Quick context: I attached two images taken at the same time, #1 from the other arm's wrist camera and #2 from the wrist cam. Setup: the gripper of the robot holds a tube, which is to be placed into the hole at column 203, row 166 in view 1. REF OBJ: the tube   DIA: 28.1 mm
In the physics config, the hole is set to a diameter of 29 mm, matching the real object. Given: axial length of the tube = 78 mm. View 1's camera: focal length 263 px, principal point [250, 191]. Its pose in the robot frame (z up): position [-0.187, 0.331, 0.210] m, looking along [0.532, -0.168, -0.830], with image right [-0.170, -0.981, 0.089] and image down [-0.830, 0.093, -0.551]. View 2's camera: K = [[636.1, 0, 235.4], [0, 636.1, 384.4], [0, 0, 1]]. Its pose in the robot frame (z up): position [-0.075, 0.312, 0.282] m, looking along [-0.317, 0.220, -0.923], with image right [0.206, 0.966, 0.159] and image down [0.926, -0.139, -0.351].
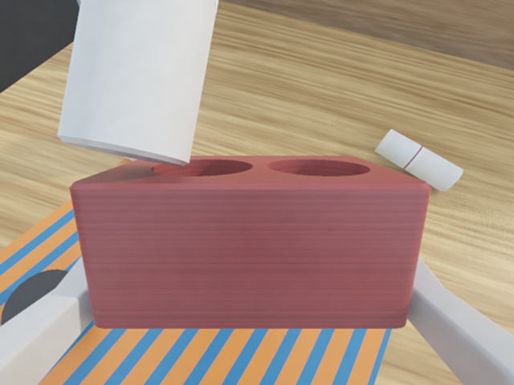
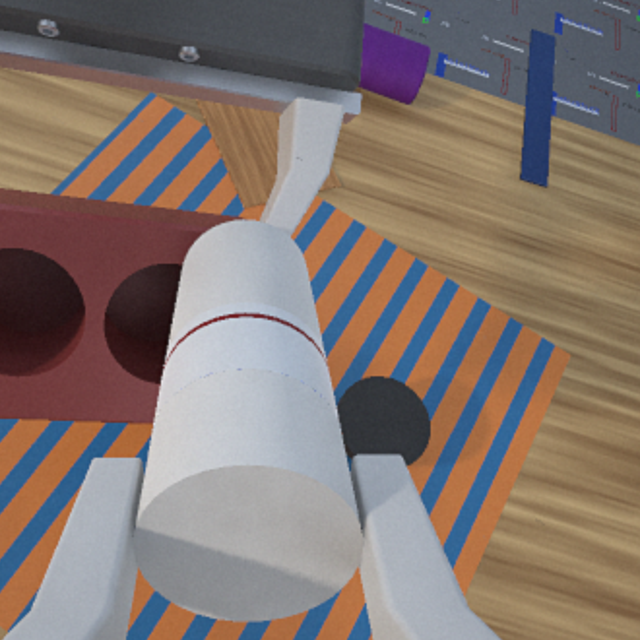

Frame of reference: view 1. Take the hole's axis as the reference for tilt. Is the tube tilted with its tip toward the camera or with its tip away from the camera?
It's tilted 11° with its tip toward the camera.

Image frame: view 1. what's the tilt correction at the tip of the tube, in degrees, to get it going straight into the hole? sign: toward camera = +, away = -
-11°

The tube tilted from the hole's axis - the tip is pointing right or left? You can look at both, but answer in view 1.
left

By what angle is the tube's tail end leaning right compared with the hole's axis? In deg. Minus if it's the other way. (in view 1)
14

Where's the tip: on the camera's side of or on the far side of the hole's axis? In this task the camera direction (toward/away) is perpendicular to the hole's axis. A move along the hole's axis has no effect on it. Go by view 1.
camera's side

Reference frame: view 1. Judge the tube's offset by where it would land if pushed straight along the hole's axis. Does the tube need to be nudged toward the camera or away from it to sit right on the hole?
Away from it

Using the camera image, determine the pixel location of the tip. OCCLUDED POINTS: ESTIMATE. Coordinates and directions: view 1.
[128, 155]

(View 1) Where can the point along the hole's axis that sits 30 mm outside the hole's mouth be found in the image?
[198, 53]

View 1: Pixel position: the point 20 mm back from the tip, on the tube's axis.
[143, 73]

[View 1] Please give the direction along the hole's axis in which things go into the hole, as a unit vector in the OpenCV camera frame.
[0.00, 0.97, 0.26]

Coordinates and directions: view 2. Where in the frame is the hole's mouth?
[167, 325]

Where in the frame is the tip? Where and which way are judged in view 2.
[244, 279]

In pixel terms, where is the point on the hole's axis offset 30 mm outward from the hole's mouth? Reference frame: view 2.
[185, 369]

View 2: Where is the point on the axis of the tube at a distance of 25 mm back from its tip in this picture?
[245, 335]

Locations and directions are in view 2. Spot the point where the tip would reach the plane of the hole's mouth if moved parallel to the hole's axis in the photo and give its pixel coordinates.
[239, 274]

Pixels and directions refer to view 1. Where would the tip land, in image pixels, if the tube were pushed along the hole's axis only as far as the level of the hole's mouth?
[131, 175]

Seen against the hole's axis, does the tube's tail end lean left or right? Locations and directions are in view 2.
left
